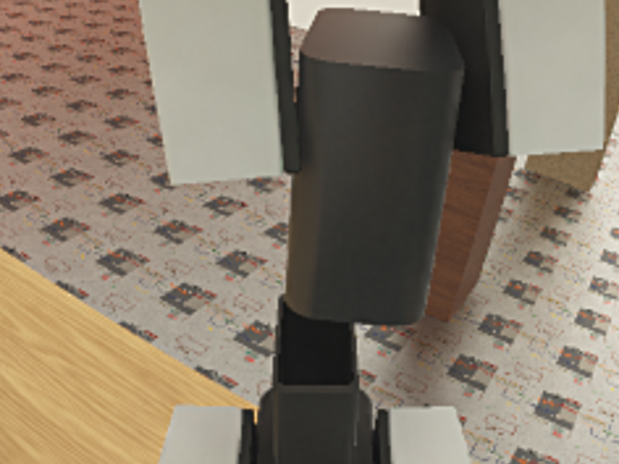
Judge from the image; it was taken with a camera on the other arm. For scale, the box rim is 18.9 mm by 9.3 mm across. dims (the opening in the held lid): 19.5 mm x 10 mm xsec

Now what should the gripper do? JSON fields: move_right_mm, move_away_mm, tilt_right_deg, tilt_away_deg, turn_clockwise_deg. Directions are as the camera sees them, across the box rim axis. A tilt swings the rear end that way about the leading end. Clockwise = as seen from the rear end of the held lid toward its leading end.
{"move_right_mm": -4.4, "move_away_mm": 1.8, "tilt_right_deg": -4, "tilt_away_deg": 0, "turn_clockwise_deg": -5}
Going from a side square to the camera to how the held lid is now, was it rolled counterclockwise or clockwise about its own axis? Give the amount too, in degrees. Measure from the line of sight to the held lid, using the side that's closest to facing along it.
1.2° counterclockwise
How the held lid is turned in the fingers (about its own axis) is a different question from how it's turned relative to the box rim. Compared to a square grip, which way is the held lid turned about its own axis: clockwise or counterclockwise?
clockwise
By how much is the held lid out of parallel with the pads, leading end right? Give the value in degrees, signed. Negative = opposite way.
-6.6
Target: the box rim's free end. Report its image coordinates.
(315, 338)
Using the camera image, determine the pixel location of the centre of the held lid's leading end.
(358, 260)
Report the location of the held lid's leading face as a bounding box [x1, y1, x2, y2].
[279, 205, 426, 332]
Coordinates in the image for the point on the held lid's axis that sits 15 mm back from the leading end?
(373, 124)
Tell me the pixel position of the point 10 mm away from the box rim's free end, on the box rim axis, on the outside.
(315, 263)
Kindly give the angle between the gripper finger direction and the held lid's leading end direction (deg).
21.1
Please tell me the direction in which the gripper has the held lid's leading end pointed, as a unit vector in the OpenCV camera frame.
[-0.07, 0.89, 0.44]
